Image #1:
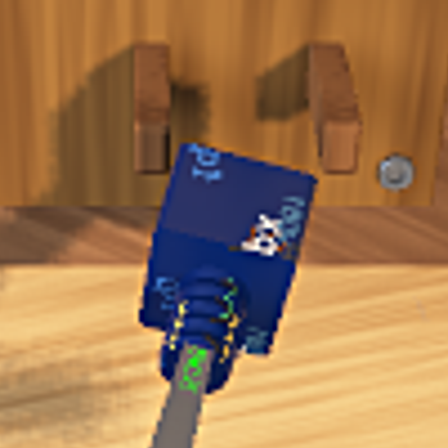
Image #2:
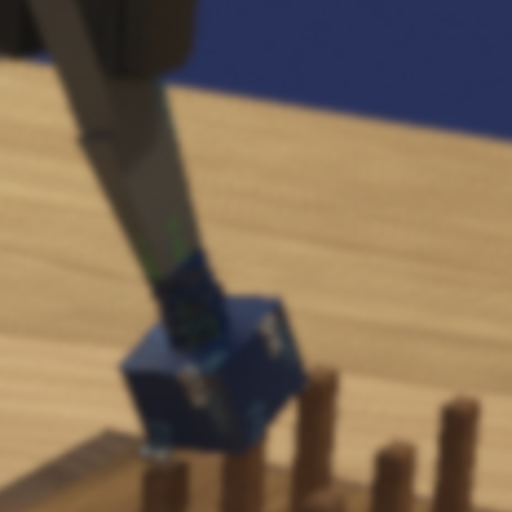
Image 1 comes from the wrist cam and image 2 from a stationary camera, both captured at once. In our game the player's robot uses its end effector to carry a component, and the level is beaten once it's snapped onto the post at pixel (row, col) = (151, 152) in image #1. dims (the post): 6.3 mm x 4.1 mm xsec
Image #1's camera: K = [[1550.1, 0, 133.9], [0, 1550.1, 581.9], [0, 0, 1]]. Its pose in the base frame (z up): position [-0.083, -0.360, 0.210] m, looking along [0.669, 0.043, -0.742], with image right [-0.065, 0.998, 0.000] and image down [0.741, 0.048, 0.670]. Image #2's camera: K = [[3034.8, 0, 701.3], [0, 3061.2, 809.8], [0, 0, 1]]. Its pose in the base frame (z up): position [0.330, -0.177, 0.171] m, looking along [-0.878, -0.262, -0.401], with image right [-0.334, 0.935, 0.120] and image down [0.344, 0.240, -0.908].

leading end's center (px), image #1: (237, 209)
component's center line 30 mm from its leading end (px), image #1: (176, 432)
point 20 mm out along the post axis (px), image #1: (153, 240)
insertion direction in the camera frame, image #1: [0.00, -0.67, 0.74]
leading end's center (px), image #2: (230, 414)
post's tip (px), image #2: (166, 462)
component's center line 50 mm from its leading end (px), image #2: (98, 47)
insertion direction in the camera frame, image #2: [-0.12, 0.91, 0.40]
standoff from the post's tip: 8.8 mm
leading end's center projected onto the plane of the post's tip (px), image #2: (226, 482)
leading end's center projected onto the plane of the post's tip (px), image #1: (233, 171)
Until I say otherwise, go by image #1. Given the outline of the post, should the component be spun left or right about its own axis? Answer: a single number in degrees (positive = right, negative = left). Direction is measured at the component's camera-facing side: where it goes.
-8
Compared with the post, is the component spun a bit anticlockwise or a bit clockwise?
clockwise
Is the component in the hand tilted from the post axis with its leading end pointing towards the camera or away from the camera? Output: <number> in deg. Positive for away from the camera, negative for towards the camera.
-19
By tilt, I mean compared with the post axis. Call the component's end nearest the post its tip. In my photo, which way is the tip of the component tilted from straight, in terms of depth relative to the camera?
Toward the camera
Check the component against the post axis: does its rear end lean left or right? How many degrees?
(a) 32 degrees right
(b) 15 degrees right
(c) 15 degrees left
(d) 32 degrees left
c
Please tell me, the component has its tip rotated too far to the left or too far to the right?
Too far to the right.
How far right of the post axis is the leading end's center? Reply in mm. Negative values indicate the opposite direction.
+9.1
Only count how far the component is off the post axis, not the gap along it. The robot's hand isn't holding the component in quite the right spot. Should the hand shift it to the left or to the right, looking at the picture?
It should shift it to the left.
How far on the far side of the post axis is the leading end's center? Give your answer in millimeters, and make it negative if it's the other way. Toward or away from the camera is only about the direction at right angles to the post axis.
+3.3
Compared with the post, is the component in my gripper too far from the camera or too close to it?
It's too far from the camera.
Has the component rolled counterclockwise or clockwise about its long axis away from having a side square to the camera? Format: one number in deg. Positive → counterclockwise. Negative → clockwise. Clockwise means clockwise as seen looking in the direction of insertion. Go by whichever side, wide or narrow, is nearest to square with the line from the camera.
+1
